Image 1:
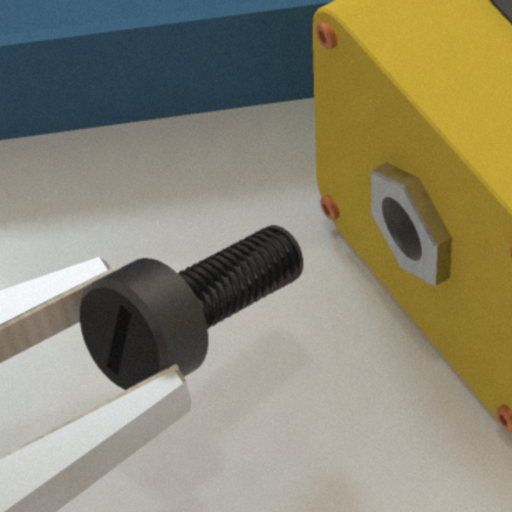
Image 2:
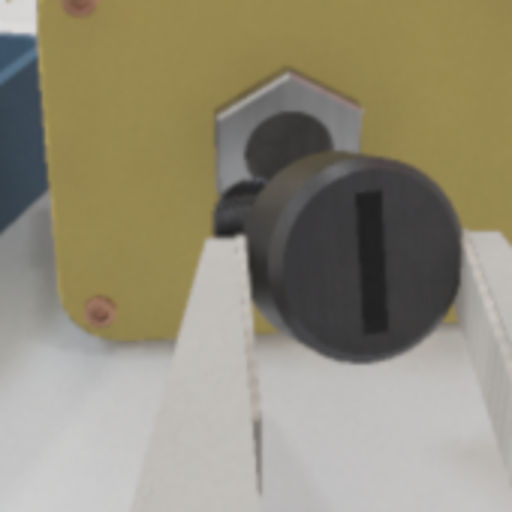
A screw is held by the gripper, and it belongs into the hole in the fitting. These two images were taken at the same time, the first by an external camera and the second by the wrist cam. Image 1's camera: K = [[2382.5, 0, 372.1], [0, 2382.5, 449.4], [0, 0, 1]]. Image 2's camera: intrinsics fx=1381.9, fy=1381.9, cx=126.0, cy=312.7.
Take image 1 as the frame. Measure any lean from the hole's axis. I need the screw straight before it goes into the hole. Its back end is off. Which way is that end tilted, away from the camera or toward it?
Toward the camera.

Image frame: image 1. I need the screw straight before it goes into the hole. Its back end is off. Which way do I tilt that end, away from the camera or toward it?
Away from the camera.

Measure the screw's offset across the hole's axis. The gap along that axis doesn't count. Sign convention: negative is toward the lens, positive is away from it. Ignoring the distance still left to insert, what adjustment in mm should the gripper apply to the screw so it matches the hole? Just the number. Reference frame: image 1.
-3.9
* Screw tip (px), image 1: x=282, y=252
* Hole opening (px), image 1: x=401, y=229
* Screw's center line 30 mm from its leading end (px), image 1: x=146, y=325
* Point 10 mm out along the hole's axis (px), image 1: x=349, y=256
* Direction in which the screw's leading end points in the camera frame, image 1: [0.66, -0.42, 0.63]
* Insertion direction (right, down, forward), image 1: [0.83, -0.47, 0.30]
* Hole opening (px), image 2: x=289, y=153
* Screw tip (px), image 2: x=251, y=219
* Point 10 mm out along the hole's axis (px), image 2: x=300, y=185
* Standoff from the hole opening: 18.3 mm
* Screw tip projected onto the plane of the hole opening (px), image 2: x=235, y=158
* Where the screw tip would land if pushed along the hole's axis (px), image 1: x=378, y=202
